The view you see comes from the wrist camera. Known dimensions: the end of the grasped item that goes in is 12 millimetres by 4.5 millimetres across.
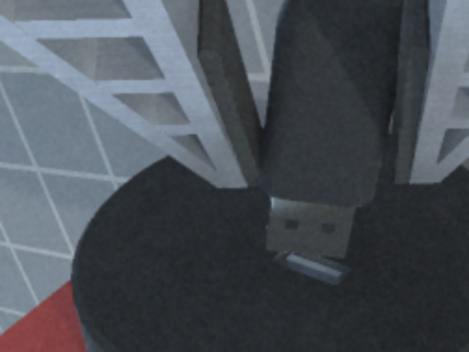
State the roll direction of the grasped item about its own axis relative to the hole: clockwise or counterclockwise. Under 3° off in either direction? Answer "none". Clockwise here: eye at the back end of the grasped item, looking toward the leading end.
Counterclockwise
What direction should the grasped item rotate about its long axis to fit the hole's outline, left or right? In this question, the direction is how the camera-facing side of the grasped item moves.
Left
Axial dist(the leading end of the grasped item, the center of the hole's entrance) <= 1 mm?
No
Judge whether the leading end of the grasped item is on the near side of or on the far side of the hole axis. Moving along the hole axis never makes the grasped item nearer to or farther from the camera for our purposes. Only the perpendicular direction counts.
Near side
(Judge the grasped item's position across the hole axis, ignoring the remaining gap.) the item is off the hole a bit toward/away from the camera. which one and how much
toward, 4.5 mm
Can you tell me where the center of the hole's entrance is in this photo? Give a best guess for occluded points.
x=311, y=264
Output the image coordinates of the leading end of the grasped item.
x=305, y=245
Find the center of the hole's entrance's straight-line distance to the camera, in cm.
13.7 cm
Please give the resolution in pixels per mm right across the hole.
6.2
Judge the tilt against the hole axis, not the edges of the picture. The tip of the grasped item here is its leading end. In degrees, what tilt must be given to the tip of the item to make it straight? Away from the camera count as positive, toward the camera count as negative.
-4.1°
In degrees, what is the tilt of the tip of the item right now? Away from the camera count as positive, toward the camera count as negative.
+4.1°
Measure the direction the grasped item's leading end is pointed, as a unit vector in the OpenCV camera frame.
[-0.17, 0.76, 0.63]
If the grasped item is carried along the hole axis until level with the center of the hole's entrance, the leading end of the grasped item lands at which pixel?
x=307, y=283
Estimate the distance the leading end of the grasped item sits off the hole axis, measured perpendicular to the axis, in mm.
4.6
